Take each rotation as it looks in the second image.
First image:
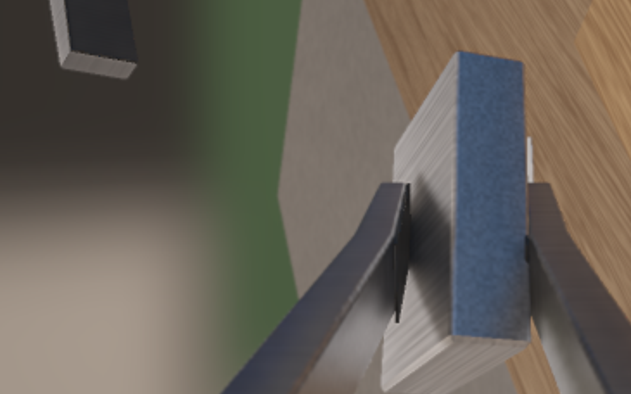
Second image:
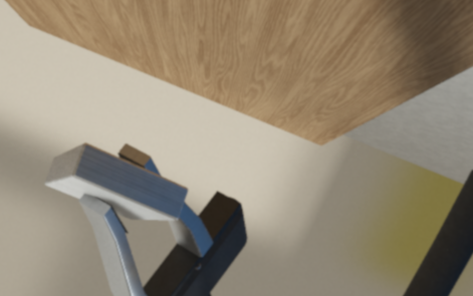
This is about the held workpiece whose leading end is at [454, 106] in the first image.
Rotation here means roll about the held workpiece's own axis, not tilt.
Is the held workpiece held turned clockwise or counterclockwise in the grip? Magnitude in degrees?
19° counterclockwise
